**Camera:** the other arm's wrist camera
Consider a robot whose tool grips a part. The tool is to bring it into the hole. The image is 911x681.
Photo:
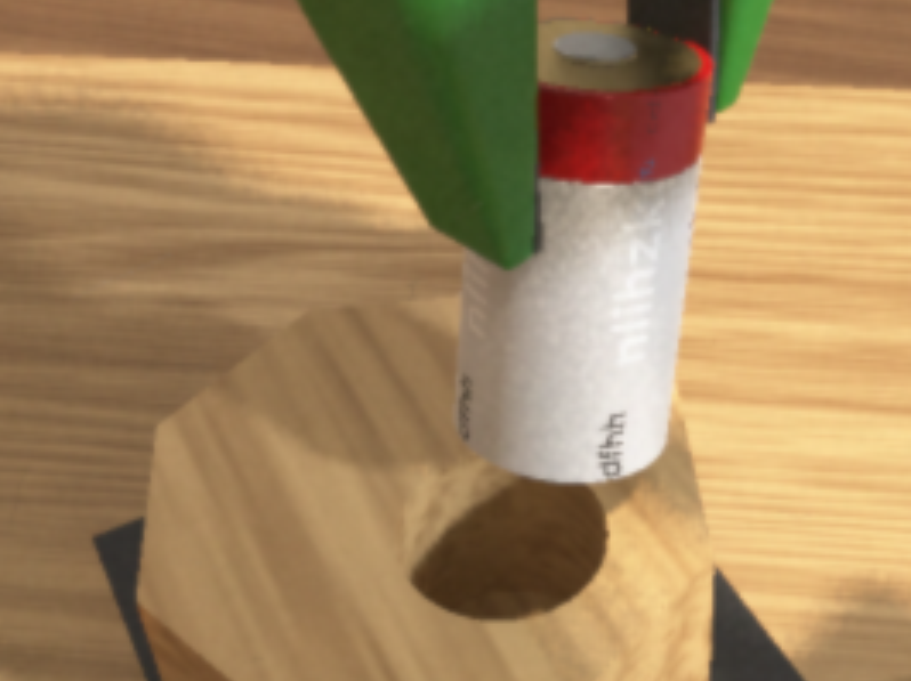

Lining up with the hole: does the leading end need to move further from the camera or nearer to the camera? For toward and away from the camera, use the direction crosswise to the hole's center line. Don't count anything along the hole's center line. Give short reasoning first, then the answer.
Leading end at (559, 424), hole at (500, 532)
Gap along the axis ≈ 12.3 mm
Pushed straight in, it lands at (562, 476)
Its miss has a component of 52.6 px further from the camera
Scale that way ≈ 4.9 px/mm
Offset = 52.6 / 4.9 = 10.7 mm
Answer: nearer
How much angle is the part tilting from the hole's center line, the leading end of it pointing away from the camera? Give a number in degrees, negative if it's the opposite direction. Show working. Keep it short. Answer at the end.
Leading end at (559, 424)
50 mm back along its center line: (587, 126)
If it were straight, that would be at (546, 174)
The difference has a component of 57.3 px further from the camera
At about 4.39 px/mm, that's 57.3 / 4.39 = 13.1 mm
Its back end leans asin(13.1 / 50) = 15° that way, so its leading end points nearer to the camera
Answer: -15
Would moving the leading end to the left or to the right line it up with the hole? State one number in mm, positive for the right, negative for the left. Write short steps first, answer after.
Leading end at (559, 424), hole at (500, 532)
Gap along the axis ≈ 12.3 mm
Pushed straight in, it lands at (562, 476)
Its miss has a component of 65.0 px to the right
Scale that way ≈ 6.33 px/mm
Offset = 65.0 / 6.33 = 10.3 mm
Answer: -10.3
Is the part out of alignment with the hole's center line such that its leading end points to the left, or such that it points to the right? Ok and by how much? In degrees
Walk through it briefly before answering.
Leading end at (559, 424)
50 mm back along its center line: (587, 126)
If it were straight, that would be at (546, 174)
The difference has a component of 47.5 px to the right
At about 7.22 px/mm, that's 47.5 / 7.22 = 6.6 mm
Its back end leans asin(6.6 / 50) = 8° that way, so its leading end points to the left
Answer: 8° left
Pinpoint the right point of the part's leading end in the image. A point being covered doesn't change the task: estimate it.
(665, 430)
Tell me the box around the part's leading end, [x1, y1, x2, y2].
[454, 371, 665, 484]
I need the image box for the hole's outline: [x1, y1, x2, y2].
[394, 453, 608, 621]
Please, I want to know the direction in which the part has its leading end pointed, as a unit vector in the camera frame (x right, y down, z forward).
[-0.03, 0.90, 0.43]
